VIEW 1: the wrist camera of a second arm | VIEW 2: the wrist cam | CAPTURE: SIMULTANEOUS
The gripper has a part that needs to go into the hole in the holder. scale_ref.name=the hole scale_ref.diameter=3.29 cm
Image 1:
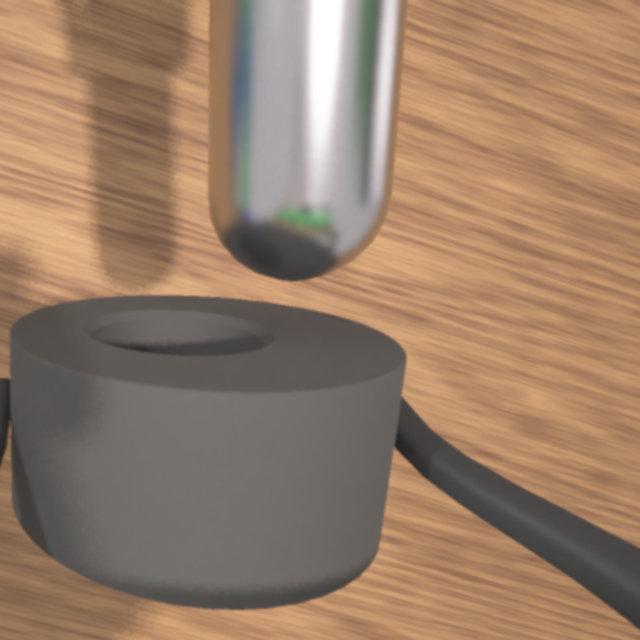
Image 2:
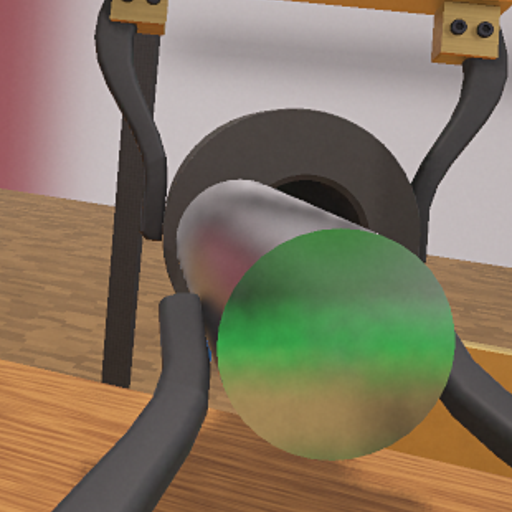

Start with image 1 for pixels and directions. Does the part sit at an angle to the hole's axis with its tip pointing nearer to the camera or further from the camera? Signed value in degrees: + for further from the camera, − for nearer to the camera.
1
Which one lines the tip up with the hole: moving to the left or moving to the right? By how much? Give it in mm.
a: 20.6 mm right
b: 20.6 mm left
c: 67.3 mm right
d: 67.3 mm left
b
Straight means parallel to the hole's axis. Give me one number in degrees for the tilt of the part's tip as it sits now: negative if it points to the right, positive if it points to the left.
-3°
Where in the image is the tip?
[292, 278]
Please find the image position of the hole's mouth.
[176, 329]
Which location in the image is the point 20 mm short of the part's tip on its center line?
[296, 169]
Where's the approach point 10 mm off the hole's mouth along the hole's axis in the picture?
[179, 278]
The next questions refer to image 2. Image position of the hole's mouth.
[304, 238]
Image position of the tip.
[231, 234]
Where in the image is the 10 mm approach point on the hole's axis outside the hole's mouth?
[310, 244]
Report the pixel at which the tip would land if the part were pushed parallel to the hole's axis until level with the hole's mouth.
[228, 229]
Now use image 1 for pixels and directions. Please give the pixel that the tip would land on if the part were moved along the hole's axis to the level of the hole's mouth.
[287, 330]
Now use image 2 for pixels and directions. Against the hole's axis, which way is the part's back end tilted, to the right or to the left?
Right
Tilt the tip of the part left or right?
Right
